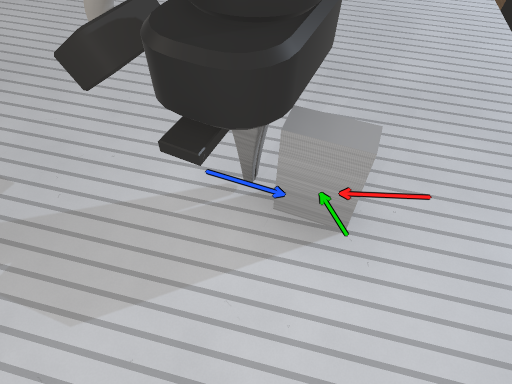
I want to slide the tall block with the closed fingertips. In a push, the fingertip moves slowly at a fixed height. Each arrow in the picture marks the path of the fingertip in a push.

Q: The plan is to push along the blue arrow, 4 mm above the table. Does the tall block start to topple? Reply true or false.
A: false
